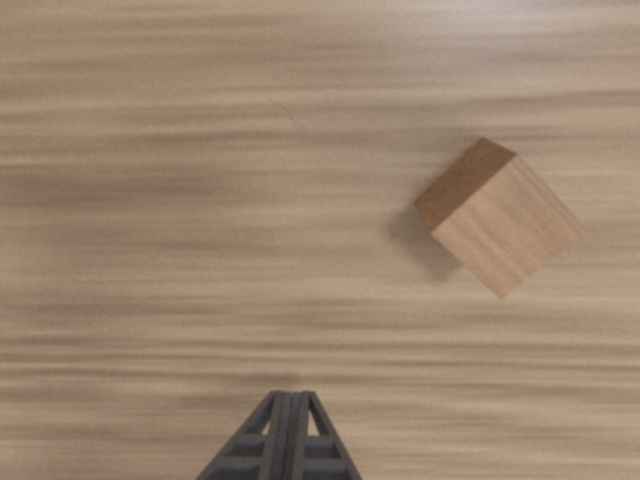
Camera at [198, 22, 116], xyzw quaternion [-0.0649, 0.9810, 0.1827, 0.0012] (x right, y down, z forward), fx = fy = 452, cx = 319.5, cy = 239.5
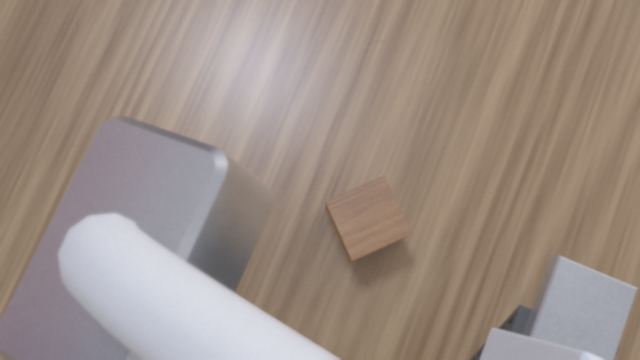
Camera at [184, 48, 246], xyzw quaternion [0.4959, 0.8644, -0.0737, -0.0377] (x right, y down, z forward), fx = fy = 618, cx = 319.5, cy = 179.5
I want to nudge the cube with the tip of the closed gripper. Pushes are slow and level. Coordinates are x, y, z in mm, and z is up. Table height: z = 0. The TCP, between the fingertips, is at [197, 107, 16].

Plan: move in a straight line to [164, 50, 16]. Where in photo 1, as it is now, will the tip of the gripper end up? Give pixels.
[463, 216]

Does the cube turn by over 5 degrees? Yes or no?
Yes

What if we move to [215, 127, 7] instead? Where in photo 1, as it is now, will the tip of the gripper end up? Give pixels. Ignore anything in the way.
[231, 422]
